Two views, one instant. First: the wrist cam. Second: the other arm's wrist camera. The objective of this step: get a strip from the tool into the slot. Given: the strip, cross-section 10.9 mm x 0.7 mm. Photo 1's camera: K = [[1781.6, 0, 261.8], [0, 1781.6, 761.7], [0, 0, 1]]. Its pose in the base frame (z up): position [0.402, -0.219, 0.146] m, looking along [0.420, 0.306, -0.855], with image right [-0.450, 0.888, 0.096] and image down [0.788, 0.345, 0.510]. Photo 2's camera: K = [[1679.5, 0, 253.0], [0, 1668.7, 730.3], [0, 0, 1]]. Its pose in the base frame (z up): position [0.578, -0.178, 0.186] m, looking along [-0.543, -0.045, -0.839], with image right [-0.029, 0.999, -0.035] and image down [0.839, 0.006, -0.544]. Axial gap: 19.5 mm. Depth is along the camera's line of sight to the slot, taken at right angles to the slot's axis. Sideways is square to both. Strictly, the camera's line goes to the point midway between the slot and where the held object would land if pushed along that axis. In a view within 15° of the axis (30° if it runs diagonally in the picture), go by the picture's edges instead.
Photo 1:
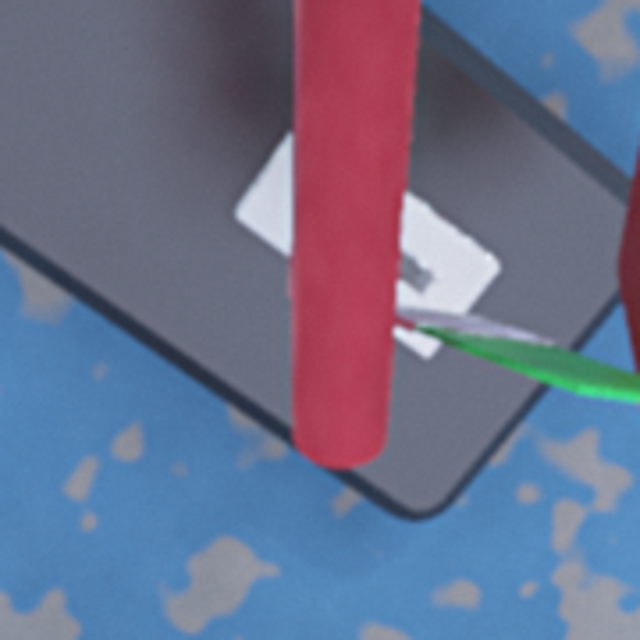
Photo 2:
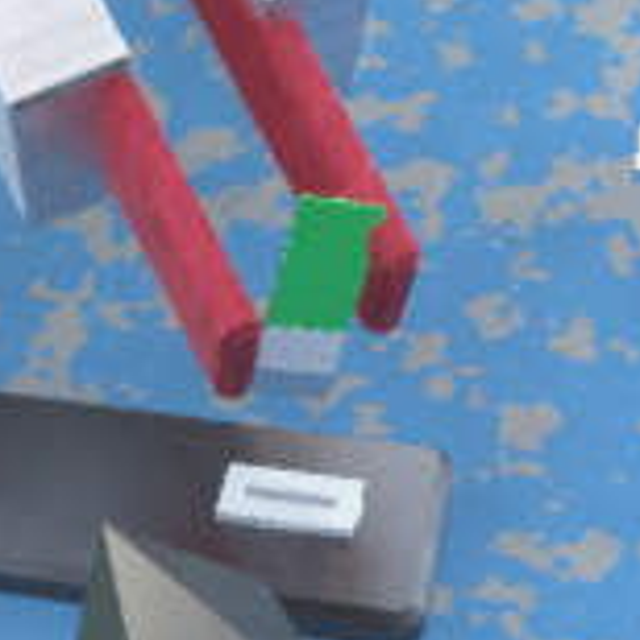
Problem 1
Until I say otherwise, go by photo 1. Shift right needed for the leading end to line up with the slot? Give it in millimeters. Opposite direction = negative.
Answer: 0
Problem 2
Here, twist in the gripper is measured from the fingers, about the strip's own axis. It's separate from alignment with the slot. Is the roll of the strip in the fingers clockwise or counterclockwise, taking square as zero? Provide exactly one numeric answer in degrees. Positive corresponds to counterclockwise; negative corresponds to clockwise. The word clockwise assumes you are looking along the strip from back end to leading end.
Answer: -12
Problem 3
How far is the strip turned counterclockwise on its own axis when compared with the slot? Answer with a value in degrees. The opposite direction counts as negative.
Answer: 23
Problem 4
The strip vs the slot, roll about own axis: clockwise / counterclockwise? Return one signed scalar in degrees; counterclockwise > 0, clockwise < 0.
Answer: 23
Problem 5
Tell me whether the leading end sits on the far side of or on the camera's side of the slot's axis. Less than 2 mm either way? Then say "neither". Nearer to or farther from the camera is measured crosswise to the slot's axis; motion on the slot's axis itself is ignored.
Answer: neither
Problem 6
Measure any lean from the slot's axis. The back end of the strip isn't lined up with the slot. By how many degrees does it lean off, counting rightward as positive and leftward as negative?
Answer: +20°
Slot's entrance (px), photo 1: [370, 242]
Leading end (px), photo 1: [408, 310]
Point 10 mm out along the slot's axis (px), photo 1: [390, 278]
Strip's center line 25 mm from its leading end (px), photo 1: [629, 390]
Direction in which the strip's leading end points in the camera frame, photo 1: [-0.43, -0.39, 0.81]
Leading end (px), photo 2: [285, 395]
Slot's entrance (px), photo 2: [291, 496]
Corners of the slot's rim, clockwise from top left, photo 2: [249, 485], [335, 497], [332, 507], [246, 495]
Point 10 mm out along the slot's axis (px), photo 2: [289, 447]
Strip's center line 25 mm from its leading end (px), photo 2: [338, 220]
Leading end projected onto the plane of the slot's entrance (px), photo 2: [287, 495]
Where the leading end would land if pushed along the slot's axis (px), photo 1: [366, 236]
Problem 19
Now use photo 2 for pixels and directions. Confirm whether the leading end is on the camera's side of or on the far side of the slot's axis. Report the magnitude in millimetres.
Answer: 0 mm
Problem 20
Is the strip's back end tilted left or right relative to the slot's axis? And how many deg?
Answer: Right, 16°
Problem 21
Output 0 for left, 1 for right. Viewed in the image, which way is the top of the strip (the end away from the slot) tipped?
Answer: 1
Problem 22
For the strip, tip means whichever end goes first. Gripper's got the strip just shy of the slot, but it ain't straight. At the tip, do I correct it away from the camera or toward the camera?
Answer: Away
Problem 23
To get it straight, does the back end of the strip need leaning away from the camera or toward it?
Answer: Toward the camera
